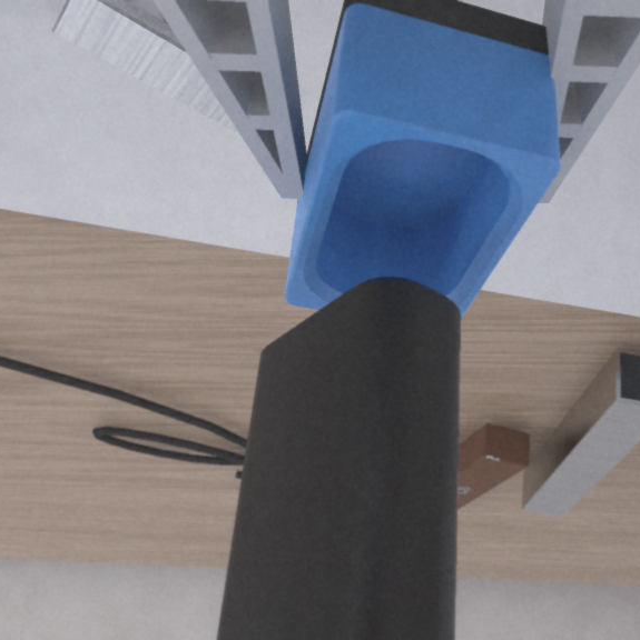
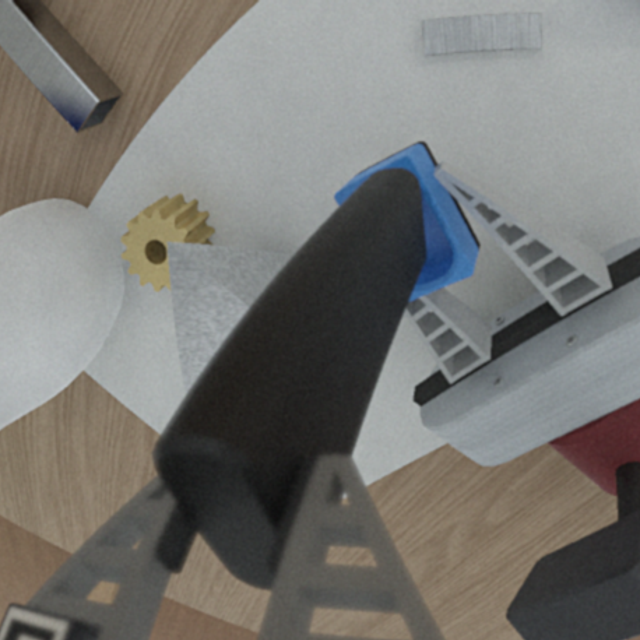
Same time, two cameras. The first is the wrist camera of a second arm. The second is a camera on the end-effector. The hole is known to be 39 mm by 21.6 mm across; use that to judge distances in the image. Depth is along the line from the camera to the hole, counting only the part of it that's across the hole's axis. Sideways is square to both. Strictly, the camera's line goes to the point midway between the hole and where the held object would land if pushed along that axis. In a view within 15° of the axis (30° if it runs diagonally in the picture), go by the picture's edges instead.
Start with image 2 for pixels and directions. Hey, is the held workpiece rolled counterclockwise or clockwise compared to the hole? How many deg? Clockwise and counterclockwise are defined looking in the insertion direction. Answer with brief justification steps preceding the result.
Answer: Across its leading end, its midline runs from [375, 222] to [420, 219]
Matched to the hole, that would run from [378, 230] to [417, 211]
So it's rolled about 23° clockwise
=> clockwise, 23 degrees
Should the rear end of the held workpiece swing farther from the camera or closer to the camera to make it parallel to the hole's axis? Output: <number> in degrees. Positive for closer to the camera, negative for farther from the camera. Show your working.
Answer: If it were straight, the held workpiece would be seen about 24° from end-on
It's seen about 24° from end-on
Its rear end leans 24 - 24 = 0°
=> 0
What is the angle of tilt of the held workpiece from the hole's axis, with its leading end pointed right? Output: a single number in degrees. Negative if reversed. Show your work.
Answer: Leading end at [397, 221]
50 mm back along its center line: [344, 306]
If it were straight, that would be at [343, 306]
The difference has a component of 1.5 px right
At about 4.7 px/mm, that's 1.5 / 4.7 = 0.3 mm
Its rear end leans asin(0.3 / 50) = 0° that way
=> 0
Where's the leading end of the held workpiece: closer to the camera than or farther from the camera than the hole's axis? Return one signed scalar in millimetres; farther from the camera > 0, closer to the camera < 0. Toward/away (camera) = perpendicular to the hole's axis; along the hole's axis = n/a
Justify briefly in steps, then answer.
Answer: Image 2: leading end at [397, 221], hole at [404, 234]
Image 1: leading end at [356, 330], hole at [406, 243]
Let g be the gap along the axis, d the offset away from image 2's camera, and s the offset to the right in image 2
s ≈ -3.8 mm
In image 2 it looks -2.4 mm out along the axis: 0.43 g + 0.9 d + 0.02 s = -2.4
In image 1 it looks 12.1 mm out along the axis: 0.82 g - 0.17 d - 0.54 s = 12.1
Solving: g = 10.7 mm, d = -7.7 mm
=> -7.7
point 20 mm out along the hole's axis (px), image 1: [399, 375]
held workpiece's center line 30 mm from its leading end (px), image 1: [336, 552]
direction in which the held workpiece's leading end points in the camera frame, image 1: [0.00, -0.87, 0.49]
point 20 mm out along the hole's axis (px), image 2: [388, 260]
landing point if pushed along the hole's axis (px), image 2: [405, 209]
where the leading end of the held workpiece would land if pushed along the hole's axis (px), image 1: [362, 264]
